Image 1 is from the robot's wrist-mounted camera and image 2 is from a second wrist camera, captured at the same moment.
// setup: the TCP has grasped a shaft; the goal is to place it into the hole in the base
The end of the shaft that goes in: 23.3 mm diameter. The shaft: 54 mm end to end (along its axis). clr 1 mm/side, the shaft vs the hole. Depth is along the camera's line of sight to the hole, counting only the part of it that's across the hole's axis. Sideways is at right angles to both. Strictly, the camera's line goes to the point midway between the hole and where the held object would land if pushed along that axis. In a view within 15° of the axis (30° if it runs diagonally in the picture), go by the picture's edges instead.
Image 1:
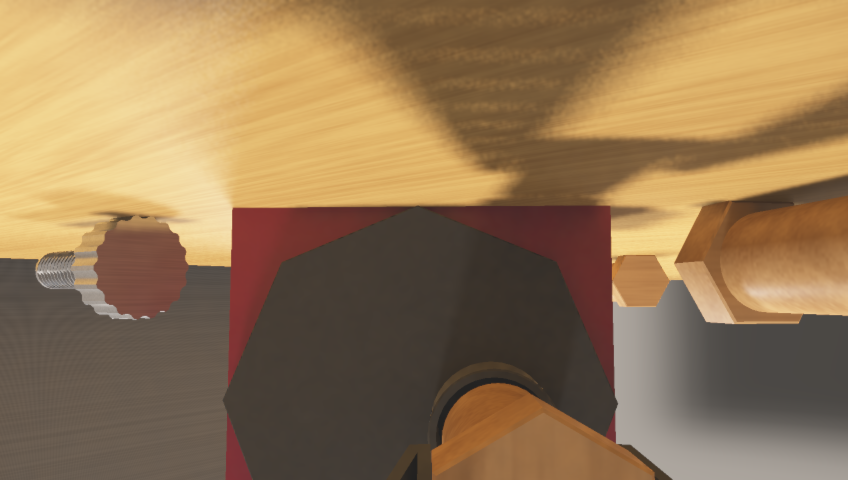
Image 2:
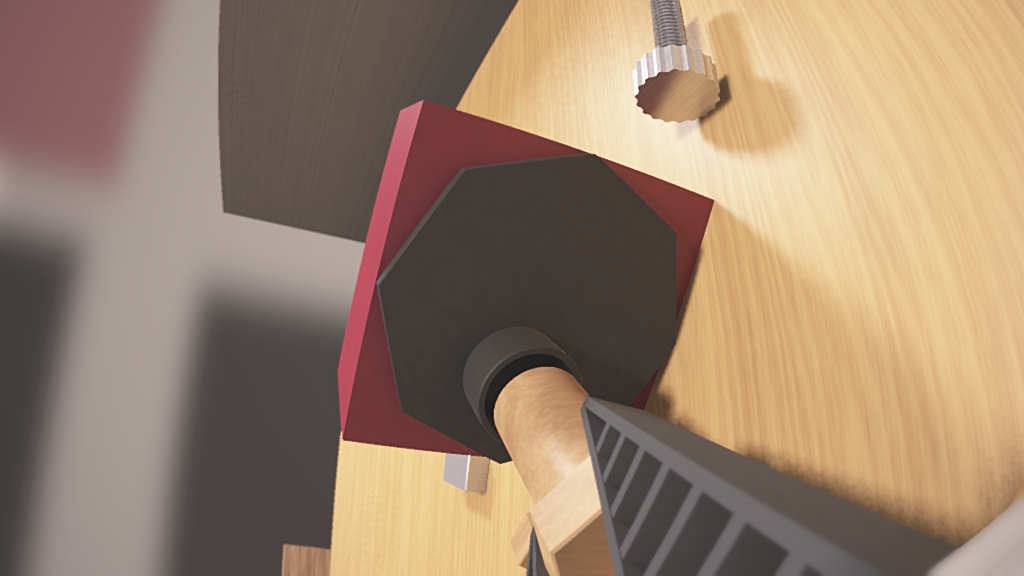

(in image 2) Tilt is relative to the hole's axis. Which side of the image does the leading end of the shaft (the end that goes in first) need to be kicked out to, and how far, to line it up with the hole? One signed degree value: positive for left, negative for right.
3.1°
